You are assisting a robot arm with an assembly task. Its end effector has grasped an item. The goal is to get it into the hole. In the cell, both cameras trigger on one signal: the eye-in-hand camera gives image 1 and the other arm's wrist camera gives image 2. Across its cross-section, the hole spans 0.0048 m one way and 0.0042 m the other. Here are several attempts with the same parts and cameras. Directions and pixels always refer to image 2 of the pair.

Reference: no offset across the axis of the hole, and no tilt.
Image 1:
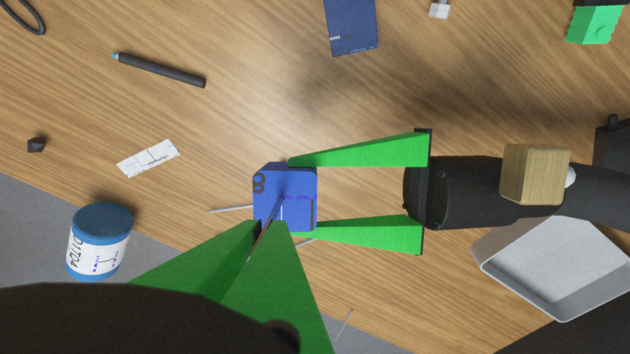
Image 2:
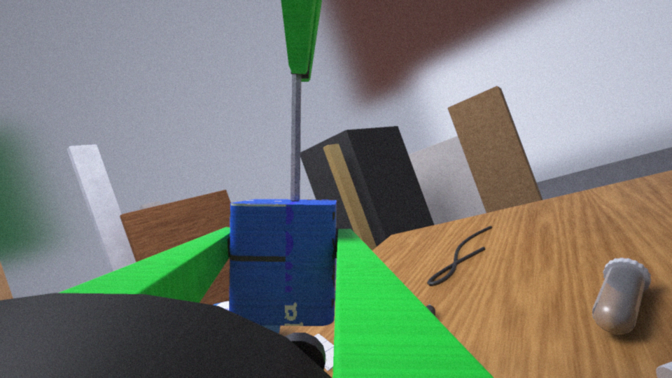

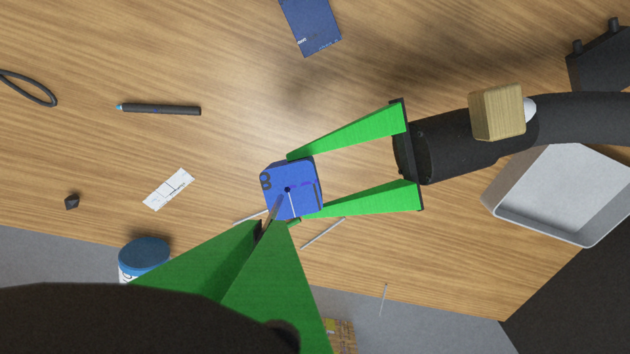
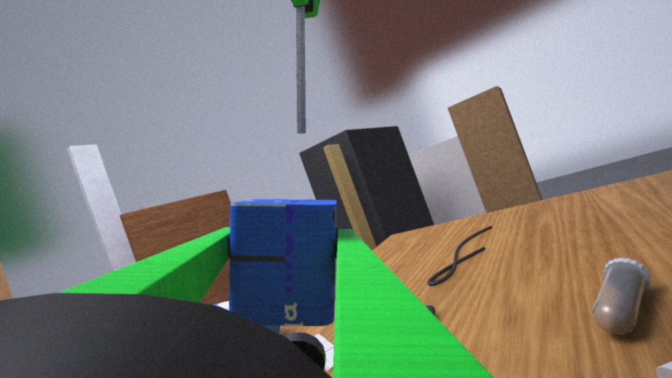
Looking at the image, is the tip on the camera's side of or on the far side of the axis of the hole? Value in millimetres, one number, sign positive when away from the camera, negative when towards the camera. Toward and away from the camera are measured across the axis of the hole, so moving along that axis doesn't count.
0
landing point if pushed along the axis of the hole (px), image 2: (300, 201)

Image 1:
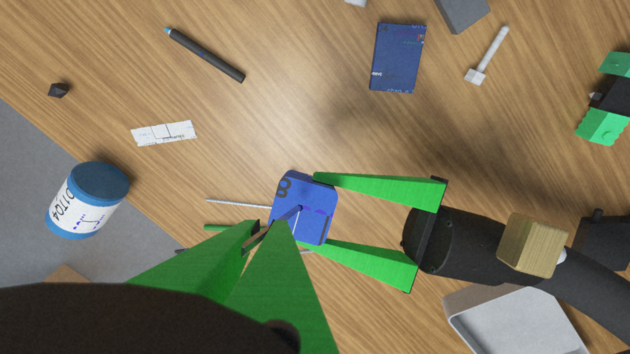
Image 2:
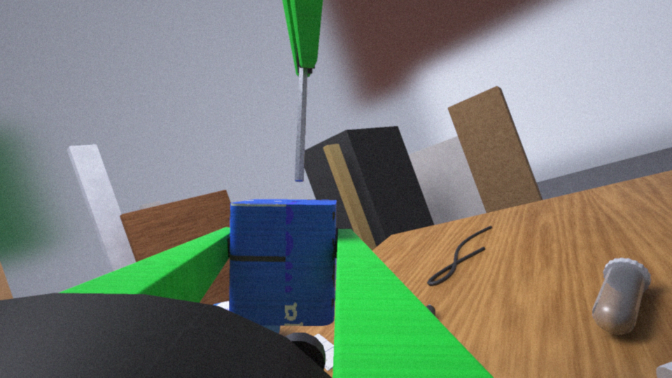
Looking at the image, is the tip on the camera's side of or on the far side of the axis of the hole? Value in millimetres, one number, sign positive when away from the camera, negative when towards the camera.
+1
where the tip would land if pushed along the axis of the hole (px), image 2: (298, 201)
